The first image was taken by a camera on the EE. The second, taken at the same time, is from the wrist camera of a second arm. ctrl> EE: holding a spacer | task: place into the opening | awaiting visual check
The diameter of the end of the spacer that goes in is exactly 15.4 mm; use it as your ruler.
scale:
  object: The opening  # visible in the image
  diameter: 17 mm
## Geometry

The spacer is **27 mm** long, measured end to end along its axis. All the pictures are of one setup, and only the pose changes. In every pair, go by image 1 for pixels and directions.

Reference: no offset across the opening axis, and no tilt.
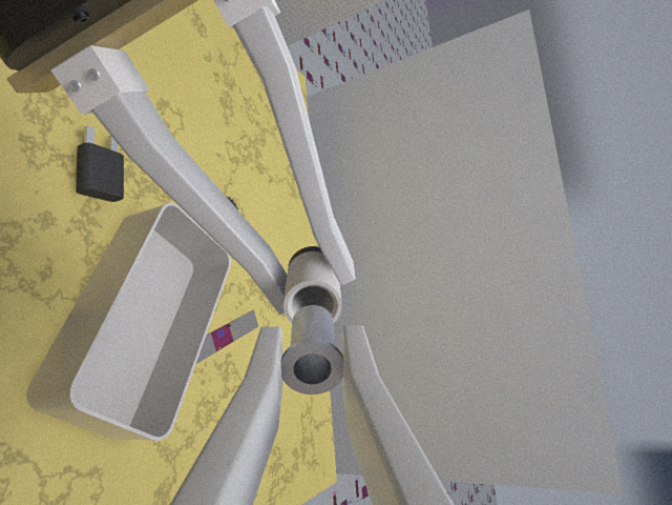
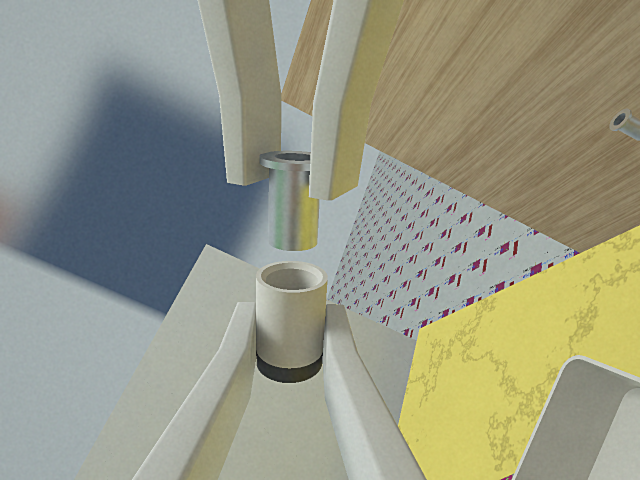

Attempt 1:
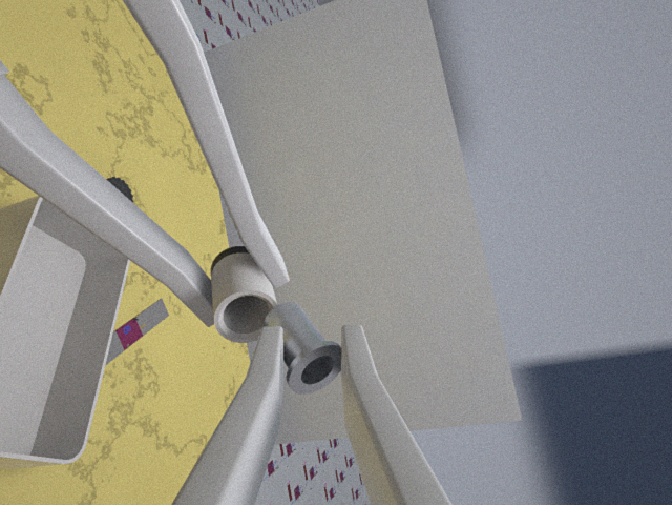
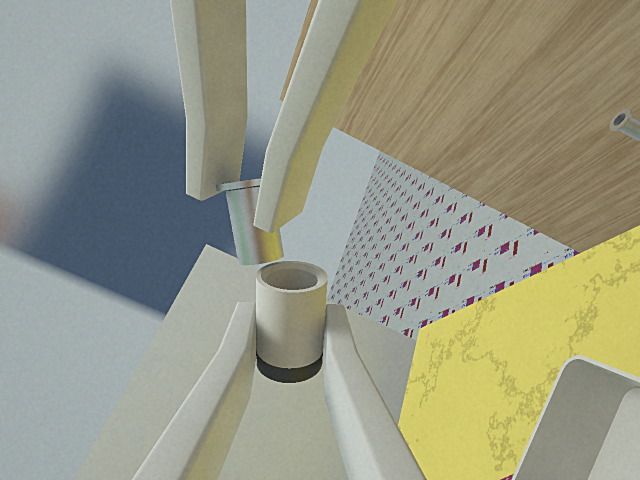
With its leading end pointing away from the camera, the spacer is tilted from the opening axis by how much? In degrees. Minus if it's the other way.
-8

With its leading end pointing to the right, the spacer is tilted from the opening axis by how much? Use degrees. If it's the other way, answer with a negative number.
-14

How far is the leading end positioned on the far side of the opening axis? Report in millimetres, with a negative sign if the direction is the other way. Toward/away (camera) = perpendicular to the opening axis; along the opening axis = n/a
+3.0

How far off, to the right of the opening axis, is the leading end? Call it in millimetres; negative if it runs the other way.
+12.3
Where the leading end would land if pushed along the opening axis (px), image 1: [282, 315]

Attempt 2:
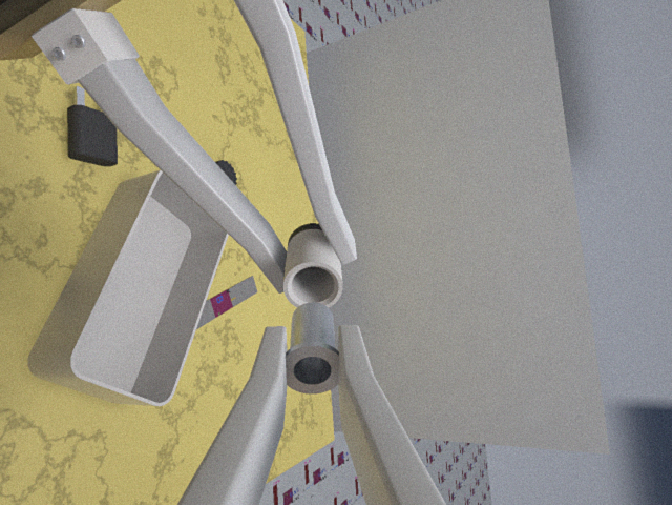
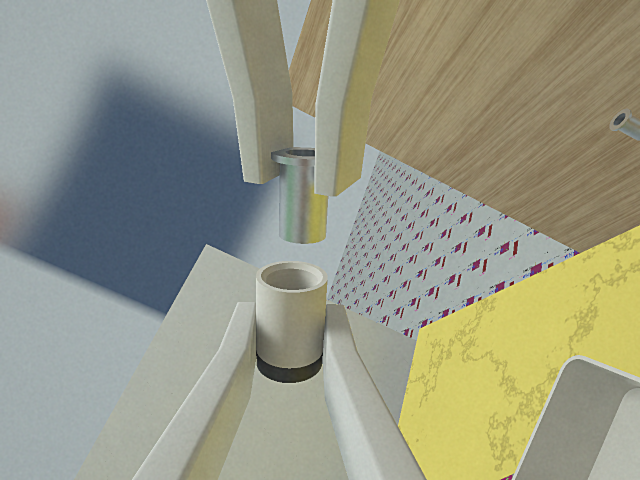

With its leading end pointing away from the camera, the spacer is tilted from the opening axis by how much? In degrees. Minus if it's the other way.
0

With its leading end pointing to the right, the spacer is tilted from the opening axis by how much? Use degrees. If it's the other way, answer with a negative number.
0

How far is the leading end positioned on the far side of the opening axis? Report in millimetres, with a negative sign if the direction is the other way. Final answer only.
+6.0

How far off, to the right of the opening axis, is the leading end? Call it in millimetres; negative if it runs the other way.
-0.1
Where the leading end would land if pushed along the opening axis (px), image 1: [312, 300]
